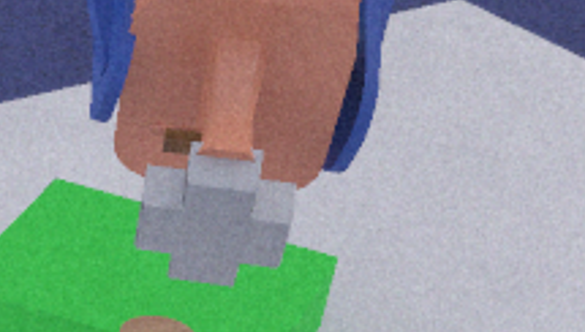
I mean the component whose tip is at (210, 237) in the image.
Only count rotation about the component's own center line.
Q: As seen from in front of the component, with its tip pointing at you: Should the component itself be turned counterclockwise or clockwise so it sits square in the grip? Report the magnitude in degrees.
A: 11° clockwise
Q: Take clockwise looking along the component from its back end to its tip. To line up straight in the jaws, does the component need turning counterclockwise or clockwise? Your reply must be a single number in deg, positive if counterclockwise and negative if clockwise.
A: 11
